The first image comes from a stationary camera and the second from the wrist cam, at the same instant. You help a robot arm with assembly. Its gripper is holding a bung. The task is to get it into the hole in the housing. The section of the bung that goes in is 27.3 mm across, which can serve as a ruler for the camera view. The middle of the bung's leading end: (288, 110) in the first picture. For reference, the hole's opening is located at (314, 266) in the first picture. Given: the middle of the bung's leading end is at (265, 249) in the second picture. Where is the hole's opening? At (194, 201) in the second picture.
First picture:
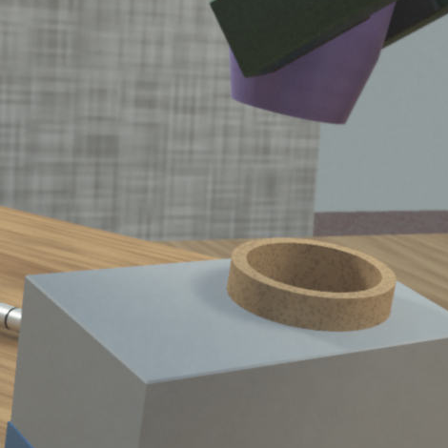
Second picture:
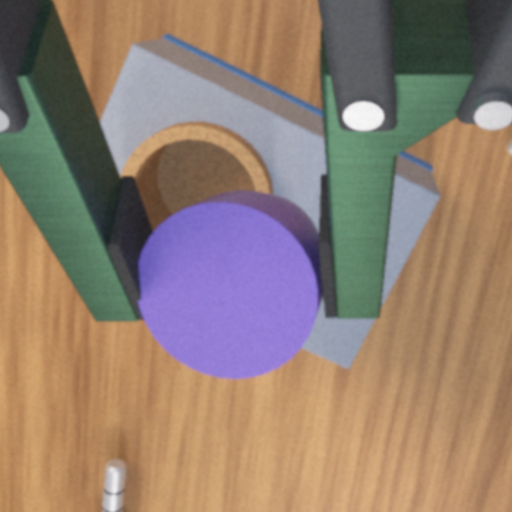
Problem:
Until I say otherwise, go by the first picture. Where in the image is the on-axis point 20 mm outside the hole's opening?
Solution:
(330, 172)
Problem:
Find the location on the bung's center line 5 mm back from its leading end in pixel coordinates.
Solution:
(294, 83)
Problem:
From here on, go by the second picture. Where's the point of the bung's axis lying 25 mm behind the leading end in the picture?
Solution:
(226, 293)
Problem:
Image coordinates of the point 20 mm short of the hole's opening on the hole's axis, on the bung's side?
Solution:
(175, 223)
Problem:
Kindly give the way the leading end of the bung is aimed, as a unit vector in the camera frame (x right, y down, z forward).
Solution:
[0.10, -0.27, 0.96]
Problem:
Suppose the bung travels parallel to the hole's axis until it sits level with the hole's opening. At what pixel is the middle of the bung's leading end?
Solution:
(282, 206)
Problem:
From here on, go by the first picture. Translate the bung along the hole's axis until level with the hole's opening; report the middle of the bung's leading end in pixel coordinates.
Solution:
(260, 288)
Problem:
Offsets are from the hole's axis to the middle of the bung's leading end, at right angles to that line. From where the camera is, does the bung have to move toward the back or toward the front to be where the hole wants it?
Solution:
back
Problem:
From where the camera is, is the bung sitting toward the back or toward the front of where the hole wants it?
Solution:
front
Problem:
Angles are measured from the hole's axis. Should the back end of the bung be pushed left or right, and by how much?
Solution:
Left, 3°
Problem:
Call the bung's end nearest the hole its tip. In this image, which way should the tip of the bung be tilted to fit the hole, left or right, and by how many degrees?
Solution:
Right, 3 degrees
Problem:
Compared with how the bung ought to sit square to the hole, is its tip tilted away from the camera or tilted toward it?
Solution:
Toward it
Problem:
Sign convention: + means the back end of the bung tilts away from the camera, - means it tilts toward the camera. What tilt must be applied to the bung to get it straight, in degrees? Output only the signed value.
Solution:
-7
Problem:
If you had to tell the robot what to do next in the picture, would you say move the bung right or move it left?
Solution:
I'd say move it right.
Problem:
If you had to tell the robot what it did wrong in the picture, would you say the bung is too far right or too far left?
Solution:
I'd say it's too far left.
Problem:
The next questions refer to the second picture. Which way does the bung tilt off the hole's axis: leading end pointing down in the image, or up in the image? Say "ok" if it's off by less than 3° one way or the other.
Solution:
ok
